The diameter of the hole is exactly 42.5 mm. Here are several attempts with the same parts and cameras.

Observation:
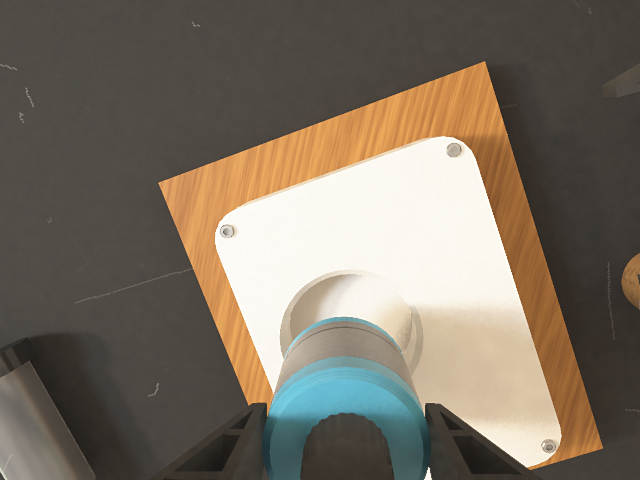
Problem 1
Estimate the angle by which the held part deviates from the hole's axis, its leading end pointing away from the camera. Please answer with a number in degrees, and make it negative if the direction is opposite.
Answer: 3
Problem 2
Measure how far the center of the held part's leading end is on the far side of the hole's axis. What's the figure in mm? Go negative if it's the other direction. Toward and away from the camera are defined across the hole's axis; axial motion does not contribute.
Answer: 6
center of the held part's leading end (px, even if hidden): [344, 375]
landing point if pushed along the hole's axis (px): [344, 358]
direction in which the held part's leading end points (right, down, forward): [0.03, -0.12, 0.99]
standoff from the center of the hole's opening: 14 mm

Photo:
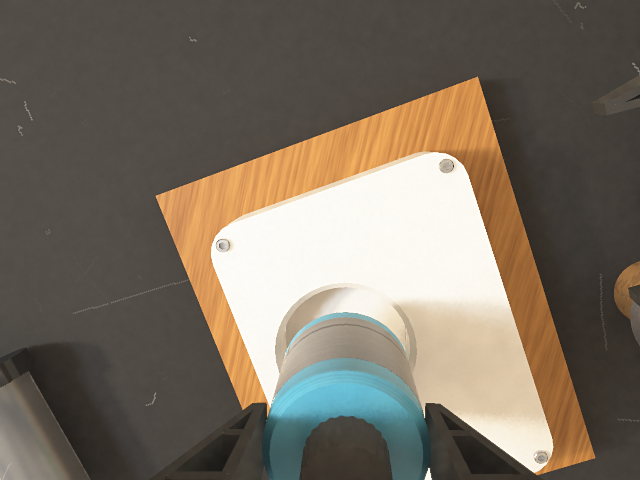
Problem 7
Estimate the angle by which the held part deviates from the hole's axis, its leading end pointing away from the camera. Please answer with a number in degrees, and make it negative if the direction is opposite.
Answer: 0
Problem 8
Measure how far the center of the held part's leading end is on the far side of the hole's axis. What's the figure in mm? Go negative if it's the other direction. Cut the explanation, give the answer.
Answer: 0
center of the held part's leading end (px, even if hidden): [345, 370]
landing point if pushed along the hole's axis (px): [345, 351]
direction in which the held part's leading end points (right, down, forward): [0.04, -0.17, 0.98]
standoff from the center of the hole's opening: 15 mm

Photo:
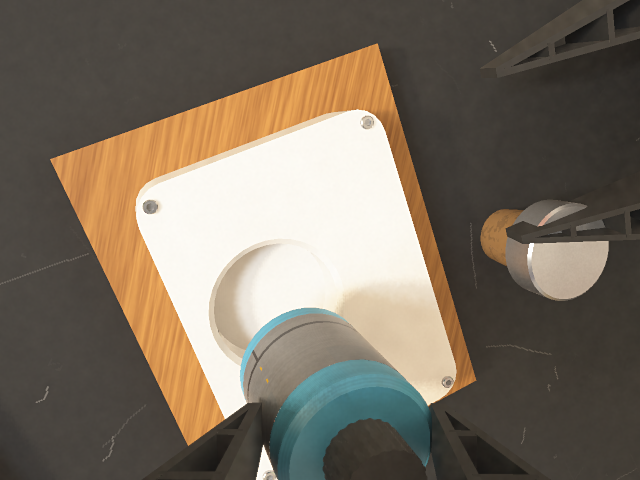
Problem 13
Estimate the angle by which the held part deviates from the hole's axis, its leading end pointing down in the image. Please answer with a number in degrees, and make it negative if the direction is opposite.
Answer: -3
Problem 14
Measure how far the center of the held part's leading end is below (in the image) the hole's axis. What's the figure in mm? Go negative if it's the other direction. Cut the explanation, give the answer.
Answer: 11
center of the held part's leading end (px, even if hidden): [301, 365]
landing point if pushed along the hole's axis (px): [281, 338]
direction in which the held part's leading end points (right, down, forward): [-0.32, -0.23, 0.92]
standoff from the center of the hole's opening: 24 mm

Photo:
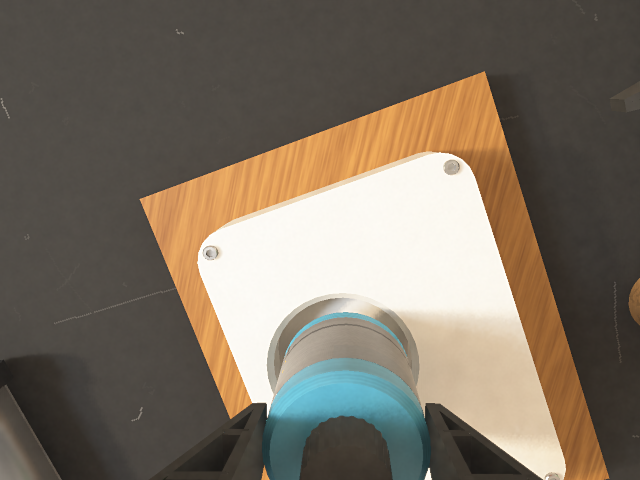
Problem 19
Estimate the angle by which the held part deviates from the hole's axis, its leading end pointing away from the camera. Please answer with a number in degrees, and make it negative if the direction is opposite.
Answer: 0
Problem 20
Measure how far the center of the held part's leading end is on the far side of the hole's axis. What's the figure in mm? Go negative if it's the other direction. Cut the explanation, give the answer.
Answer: 0
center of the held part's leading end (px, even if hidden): [345, 370]
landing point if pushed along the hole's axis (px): [345, 367]
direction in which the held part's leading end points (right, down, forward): [0.04, -0.17, 0.98]
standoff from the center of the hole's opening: 2 mm

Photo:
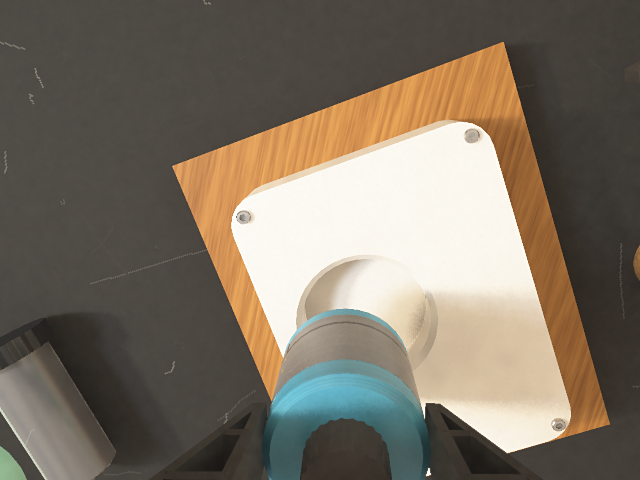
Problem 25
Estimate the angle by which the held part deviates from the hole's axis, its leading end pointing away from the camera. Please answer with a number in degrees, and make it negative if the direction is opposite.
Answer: 2
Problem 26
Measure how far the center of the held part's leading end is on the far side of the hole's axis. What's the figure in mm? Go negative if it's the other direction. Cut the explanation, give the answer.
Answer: 6
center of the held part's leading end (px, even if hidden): [345, 366]
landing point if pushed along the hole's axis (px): [345, 341]
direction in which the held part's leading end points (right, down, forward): [0.04, -0.21, 0.98]
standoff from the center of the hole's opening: 18 mm

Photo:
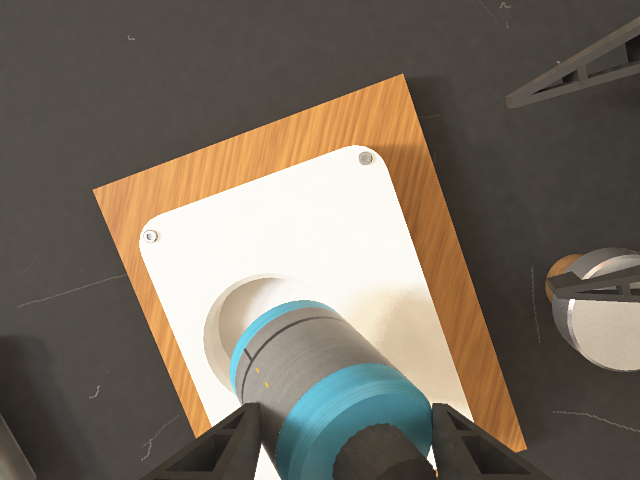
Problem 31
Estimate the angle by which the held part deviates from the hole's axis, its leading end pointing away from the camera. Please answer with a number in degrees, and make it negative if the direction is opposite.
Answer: -2
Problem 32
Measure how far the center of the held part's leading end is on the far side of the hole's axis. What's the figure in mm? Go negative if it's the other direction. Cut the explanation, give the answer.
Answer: -6
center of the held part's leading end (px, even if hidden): [289, 356]
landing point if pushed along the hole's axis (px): [296, 331]
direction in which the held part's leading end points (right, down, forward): [-0.43, -0.32, 0.85]
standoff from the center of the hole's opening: 23 mm

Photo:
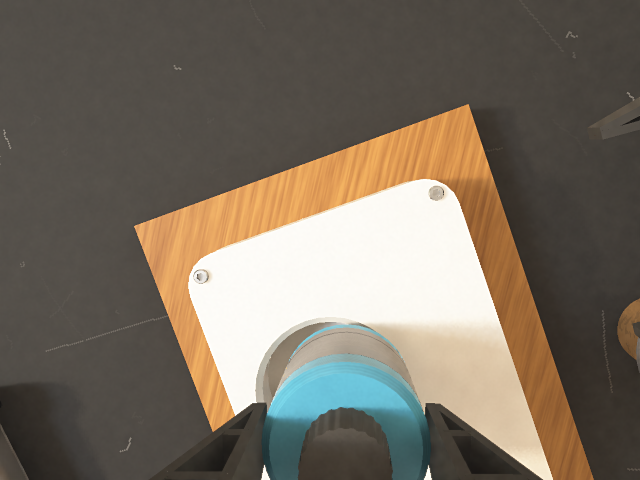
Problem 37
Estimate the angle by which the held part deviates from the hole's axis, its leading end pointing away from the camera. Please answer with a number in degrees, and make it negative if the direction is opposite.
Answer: 3
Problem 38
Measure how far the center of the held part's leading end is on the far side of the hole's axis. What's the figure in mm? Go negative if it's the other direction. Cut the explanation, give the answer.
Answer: -3
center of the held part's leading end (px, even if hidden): [346, 385]
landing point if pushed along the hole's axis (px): [346, 383]
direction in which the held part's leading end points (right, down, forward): [0.05, -0.04, 1.00]
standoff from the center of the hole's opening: 1 mm

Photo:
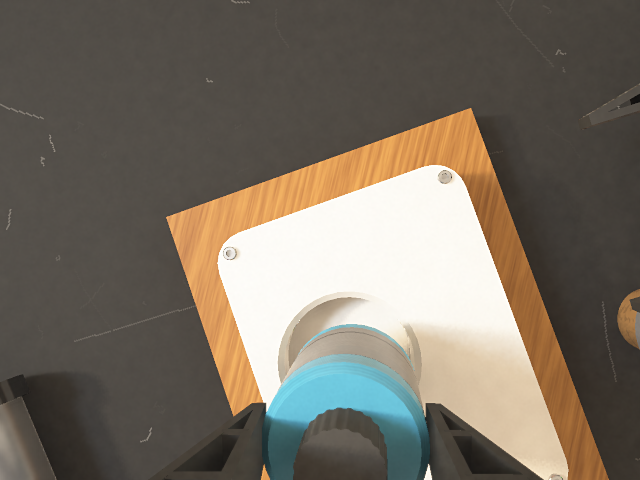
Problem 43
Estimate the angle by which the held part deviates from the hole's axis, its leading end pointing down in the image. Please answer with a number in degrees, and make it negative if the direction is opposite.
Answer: -5
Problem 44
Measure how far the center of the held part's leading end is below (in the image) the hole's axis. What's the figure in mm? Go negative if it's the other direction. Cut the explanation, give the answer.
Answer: 4
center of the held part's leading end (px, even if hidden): [353, 384]
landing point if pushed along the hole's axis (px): [352, 376]
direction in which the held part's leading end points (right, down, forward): [0.10, -0.05, 0.99]
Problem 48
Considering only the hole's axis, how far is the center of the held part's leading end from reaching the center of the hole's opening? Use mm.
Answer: Can't tell exactly when looking along the axis: probably 8 to 27 mm. A look from the side would settle it.
